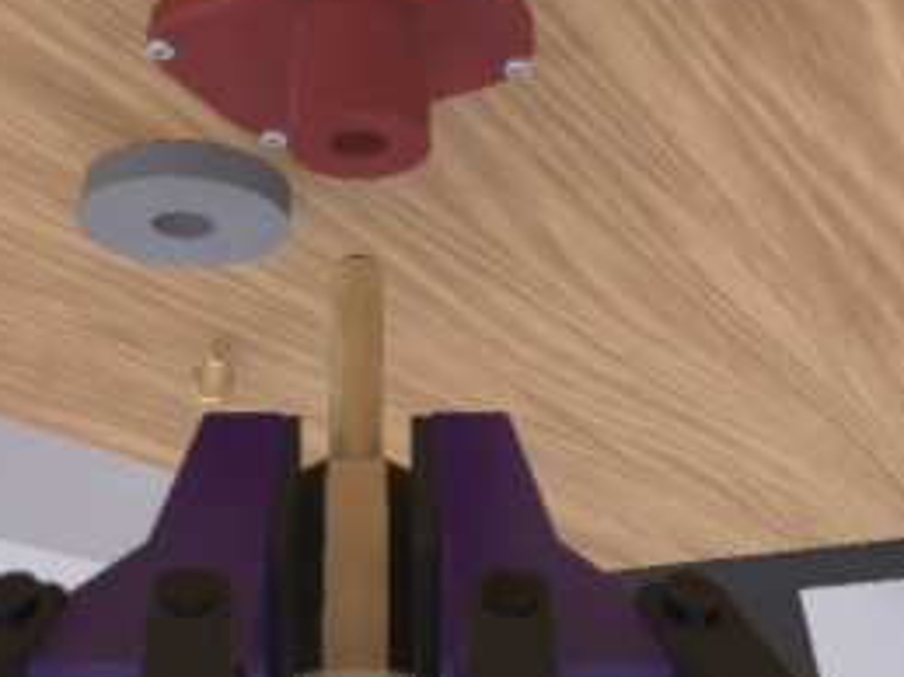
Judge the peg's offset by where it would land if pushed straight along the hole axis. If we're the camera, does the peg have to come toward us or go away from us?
away from us
